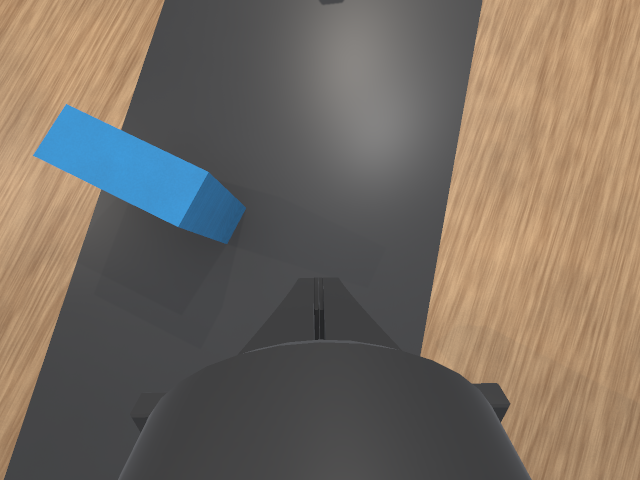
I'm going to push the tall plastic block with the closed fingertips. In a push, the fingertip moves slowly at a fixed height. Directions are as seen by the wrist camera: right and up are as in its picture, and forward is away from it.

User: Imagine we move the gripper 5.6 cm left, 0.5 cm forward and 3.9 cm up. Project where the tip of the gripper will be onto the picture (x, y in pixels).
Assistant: [187, 199]

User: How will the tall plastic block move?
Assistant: It slides along with almost no turn.
